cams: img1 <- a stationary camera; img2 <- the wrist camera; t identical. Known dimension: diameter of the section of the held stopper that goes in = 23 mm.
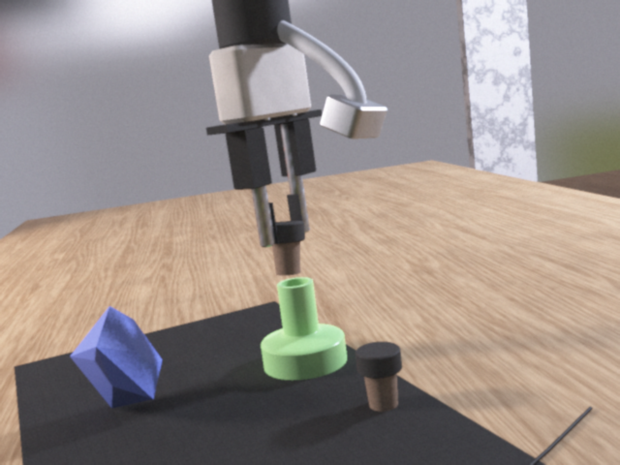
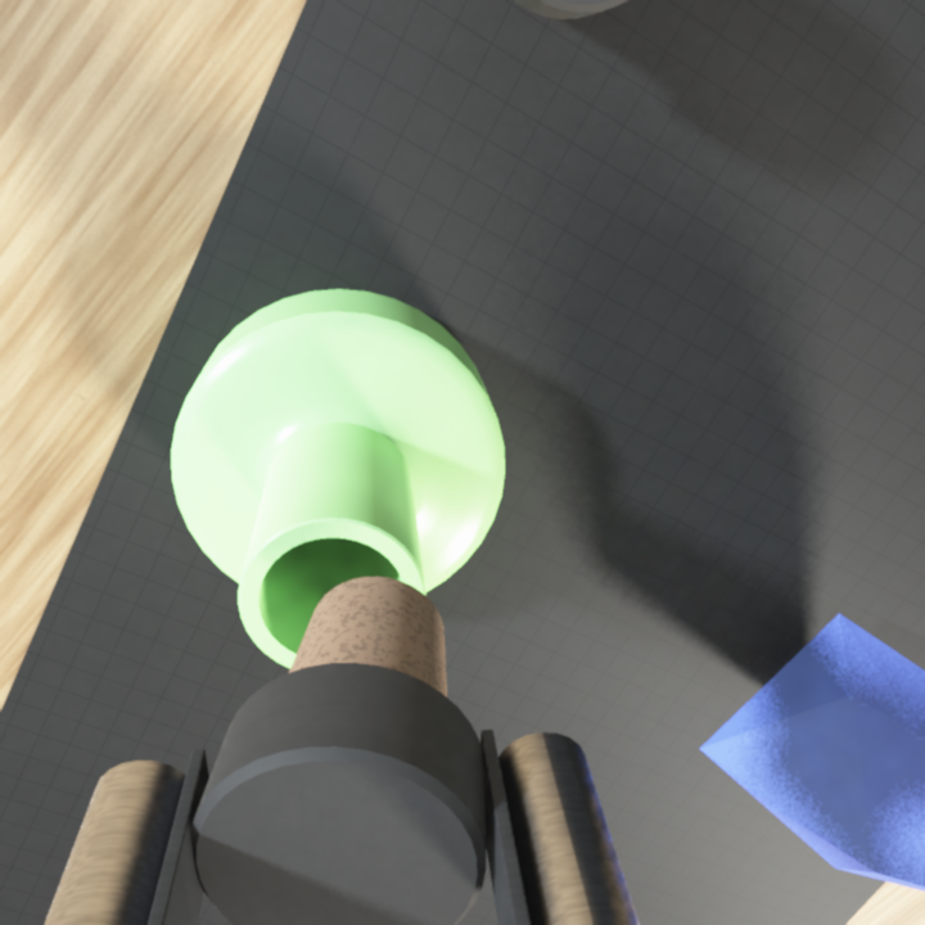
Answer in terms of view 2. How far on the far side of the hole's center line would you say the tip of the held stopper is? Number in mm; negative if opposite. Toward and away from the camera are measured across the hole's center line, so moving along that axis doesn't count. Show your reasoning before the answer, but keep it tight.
View 2: tip at (377, 633), hole at (333, 601)
View 1: tip at (288, 273), hole at (294, 282)
Let g be the gap along the axis, d the offset away from view 2's camera, and s the offset to the right in view 2
s ≈ 7.0 mm
In view 2 it looks 4.5 mm out along the axis: 0.54 g + 0.84 d - 0.04 s = 4.5
In view 1 it looks 8.0 mm out along the axis: 0.96 g + 0.18 d - 0.19 s = 8.0
Solving: g = 9.8 mm, d = -0.6 mm
Answer: -0.6

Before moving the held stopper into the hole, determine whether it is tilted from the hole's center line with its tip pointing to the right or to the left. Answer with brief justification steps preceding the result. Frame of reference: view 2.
Tip at (377, 633)
30 mm back along its center line: (351, 782)
If it were straight, that would be at (380, 778)
The difference has a component of 28.1 px to the left
At about 8.35 px/mm, that's 28.1 / 8.35 = 3.4 mm
Its back end leans asin(3.4 / 30) = 7° that way, so its tip points to the right
Answer: right

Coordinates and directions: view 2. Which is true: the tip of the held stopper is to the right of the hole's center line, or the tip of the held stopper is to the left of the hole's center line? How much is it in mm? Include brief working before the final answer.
Tip at (377, 633), hole at (333, 601)
Gap along the axis ≈ 9.8 mm
Pushed straight in, it lands at (376, 598)
Its miss has a component of 43.6 px to the right
Scale that way ≈ 6.19 px/mm
Offset = 43.6 / 6.19 = 7.0 mm
Answer: right, 7.0 mm

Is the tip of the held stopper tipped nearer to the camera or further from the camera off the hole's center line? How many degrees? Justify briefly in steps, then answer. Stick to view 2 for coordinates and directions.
Tip at (377, 633)
30 mm back along its center line: (351, 782)
If it were straight, that would be at (380, 778)
The difference has a component of 4.4 px further from the camera
At about 6.42 px/mm, that's 4.4 / 6.42 = 0.7 mm
Its back end leans asin(0.7 / 30) = 1° that way, so its tip points nearer to the camera
Answer: nearer, 1°
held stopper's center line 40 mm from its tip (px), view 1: (284, 225)
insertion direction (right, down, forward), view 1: [0.12, 0.97, 0.19]
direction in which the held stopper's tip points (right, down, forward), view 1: [0.07, 0.99, 0.09]
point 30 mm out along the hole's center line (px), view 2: (324, 727)
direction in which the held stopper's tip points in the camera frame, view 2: [0.02, -0.41, 0.91]
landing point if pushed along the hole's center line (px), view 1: (289, 284)

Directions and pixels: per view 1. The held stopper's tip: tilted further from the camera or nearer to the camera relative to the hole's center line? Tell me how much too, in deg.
nearer, 6°

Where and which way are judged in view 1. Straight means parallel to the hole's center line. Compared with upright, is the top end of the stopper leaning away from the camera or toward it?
away
